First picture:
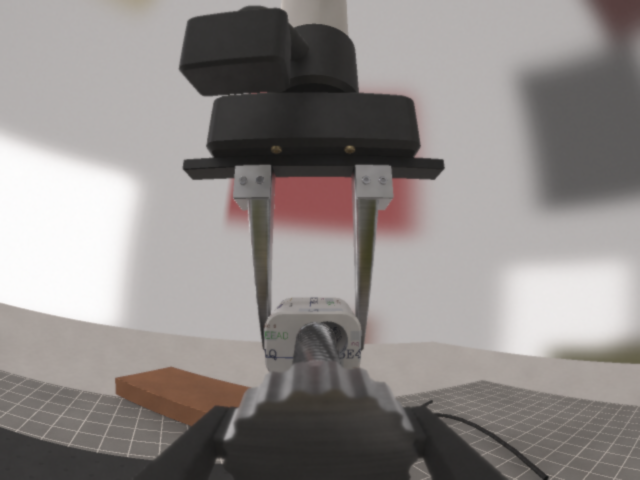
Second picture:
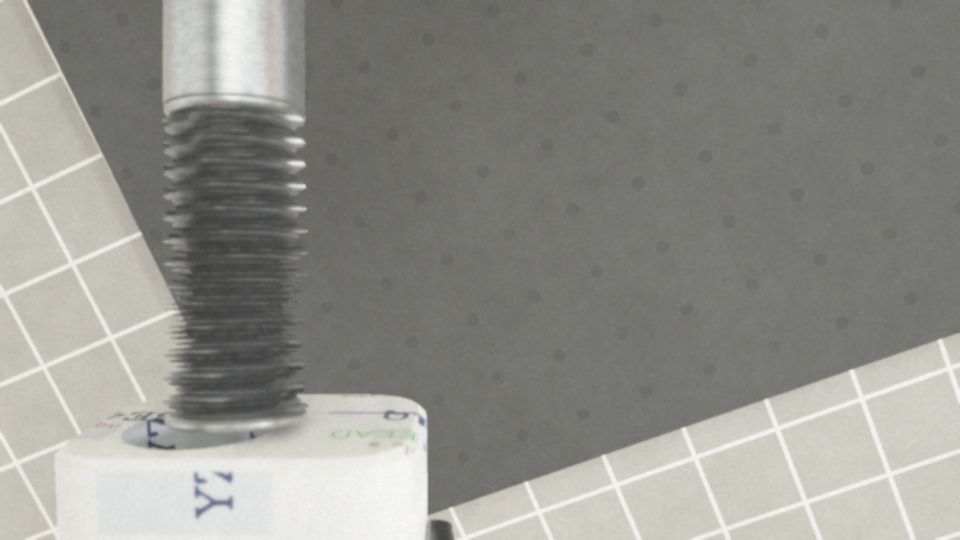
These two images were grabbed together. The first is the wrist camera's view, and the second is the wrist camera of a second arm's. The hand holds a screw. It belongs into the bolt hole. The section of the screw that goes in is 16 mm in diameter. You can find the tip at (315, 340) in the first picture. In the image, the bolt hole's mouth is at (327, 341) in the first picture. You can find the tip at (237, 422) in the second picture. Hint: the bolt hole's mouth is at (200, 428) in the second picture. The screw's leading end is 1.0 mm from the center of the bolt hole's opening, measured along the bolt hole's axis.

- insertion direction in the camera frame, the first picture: [-0.01, 0.05, 1.00]
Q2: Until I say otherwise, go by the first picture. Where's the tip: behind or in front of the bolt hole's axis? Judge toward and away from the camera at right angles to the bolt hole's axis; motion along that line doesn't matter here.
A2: in front
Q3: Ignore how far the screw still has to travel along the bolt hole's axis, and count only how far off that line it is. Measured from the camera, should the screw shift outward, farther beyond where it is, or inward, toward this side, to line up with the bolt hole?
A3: Outward
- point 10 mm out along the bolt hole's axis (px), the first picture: (328, 348)
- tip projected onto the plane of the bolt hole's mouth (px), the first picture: (315, 339)
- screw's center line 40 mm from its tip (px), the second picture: (235, 71)
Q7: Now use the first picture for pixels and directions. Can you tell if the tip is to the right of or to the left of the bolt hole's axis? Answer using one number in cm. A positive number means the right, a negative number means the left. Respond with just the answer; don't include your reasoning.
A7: -0.45
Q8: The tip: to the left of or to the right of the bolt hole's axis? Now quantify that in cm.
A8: left, 0.45 cm
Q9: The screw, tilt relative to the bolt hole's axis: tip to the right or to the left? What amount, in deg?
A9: 0 degrees
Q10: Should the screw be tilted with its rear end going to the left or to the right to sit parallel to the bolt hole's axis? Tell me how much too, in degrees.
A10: 0 degrees
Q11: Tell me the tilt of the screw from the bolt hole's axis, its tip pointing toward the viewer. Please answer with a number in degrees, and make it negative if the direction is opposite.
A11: 7
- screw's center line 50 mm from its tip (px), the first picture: (318, 411)
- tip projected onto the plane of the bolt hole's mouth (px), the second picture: (237, 430)
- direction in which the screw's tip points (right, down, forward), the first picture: [-0.03, -0.07, 1.00]
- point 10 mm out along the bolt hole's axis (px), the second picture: (197, 341)
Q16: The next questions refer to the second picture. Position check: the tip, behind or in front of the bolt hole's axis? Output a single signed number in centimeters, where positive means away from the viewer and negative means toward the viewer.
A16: -0.22
